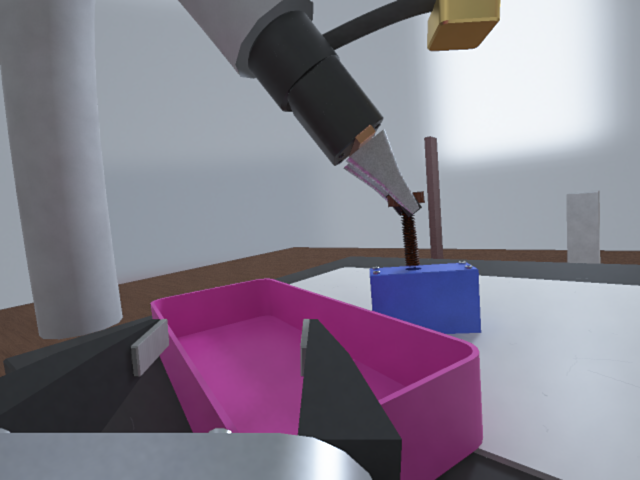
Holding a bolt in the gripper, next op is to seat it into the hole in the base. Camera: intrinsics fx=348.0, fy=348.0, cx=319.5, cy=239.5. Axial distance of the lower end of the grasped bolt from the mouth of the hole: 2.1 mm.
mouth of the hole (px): [413, 268]
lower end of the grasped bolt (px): [412, 265]
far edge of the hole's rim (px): [413, 267]
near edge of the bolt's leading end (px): [412, 266]
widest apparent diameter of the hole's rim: 17 px
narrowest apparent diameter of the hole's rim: 3 px
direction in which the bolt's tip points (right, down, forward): [0.13, 0.99, 0.08]
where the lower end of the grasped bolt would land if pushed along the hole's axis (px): [413, 268]
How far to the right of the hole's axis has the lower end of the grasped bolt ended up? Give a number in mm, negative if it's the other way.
-0.2
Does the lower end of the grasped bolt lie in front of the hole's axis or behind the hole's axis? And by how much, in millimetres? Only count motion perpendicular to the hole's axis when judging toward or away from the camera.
Can't tell exactly from this view: probably between 1.0 mm in front and 16.0 mm behind. I'd look again from closer, or from another side.
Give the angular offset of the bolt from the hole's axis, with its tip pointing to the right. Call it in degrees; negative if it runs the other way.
2
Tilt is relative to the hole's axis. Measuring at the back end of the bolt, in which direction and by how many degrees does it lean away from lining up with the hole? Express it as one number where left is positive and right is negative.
+2°
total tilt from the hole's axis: 2°
